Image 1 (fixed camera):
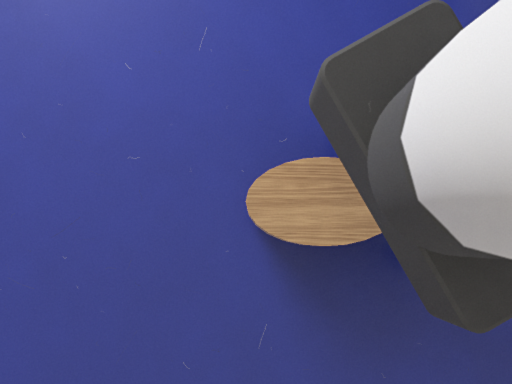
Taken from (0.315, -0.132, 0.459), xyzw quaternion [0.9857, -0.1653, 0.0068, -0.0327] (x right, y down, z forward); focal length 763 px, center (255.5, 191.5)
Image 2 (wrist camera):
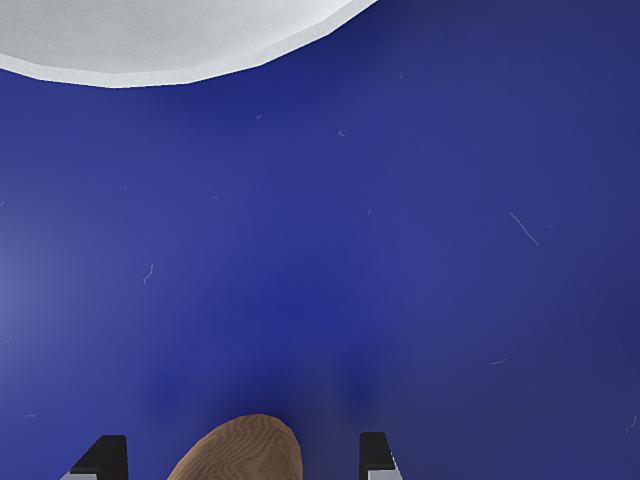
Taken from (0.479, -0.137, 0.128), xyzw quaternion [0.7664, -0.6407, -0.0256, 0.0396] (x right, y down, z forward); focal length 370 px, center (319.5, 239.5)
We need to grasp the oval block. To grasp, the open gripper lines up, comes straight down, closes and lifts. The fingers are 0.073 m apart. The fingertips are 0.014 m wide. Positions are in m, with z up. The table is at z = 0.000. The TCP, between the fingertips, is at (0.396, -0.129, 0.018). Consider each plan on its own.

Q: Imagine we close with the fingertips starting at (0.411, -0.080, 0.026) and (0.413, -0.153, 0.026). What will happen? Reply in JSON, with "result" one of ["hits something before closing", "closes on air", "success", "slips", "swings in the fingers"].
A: {"result": "closes on air"}

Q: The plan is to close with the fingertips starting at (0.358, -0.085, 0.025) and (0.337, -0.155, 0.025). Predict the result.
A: It's held firmly, and lifts cleanly.

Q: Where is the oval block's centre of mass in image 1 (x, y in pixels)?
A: (321, 203)

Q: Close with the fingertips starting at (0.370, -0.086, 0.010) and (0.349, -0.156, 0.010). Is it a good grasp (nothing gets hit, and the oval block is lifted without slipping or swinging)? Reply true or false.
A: true

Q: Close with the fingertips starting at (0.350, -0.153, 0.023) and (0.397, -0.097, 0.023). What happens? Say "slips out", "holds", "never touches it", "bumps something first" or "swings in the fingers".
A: holds

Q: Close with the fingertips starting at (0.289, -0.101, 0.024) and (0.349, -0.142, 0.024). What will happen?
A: A finger hits the oval block on the way in.

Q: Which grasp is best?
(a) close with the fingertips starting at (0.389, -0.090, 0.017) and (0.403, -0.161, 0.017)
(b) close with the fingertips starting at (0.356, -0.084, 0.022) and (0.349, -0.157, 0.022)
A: (b)

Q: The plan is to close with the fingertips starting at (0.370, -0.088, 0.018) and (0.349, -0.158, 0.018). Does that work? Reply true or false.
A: true
